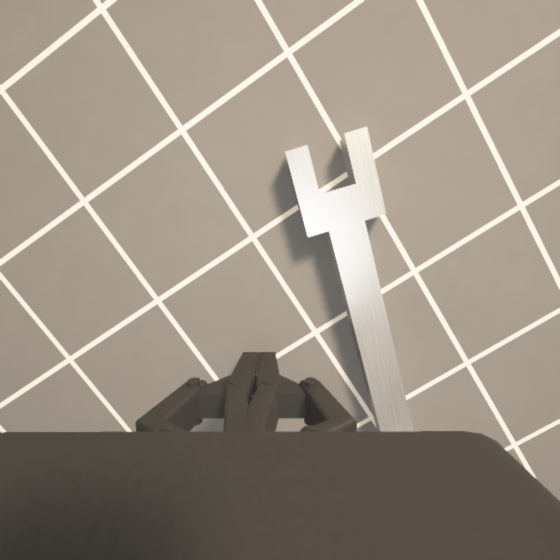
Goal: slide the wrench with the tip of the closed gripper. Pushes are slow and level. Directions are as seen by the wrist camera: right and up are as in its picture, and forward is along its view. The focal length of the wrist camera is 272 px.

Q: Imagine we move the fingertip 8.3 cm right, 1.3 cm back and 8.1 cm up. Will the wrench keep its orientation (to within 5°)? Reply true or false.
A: false

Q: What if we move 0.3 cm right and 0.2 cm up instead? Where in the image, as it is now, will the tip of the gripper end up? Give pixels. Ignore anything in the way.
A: [266, 357]
